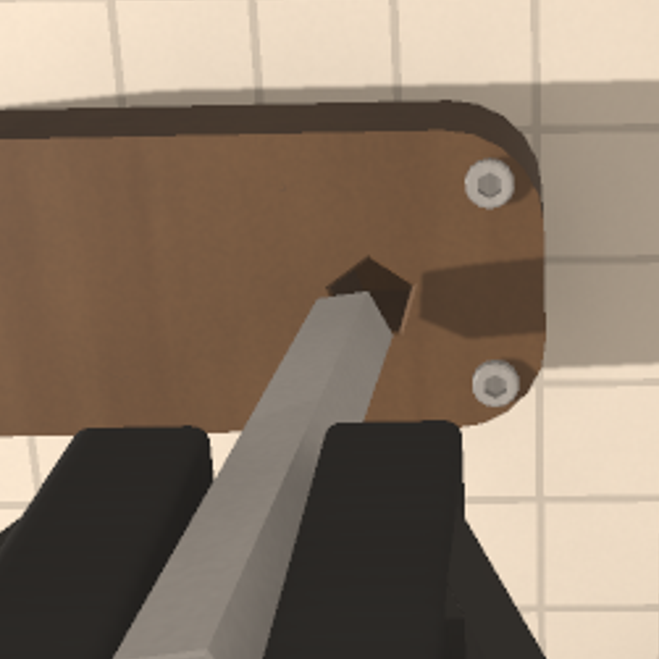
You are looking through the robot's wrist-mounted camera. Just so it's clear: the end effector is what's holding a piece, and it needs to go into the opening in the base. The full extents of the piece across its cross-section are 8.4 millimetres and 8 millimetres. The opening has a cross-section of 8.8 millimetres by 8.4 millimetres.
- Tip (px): [349, 327]
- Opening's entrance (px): [371, 300]
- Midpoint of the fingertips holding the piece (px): [271, 473]
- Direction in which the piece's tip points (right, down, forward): [0.02, -0.27, 0.96]
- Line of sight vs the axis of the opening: 20°
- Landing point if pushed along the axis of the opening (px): [357, 306]
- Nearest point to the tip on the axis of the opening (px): [365, 321]
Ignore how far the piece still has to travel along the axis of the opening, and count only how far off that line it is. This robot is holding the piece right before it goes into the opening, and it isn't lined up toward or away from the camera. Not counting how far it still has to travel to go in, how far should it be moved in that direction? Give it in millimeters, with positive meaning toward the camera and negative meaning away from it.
+1.2 mm
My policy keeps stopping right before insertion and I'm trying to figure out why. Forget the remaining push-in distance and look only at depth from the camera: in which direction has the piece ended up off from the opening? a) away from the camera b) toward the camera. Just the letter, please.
a
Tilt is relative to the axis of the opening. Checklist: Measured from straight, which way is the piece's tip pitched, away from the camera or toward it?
The tip is pitched 2° away from the camera.
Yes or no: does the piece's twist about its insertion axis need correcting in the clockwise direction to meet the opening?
No
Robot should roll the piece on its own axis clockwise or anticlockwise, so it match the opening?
anticlockwise
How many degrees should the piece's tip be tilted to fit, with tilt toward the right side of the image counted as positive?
-2°
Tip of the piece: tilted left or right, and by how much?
Right by 2°
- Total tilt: 3°
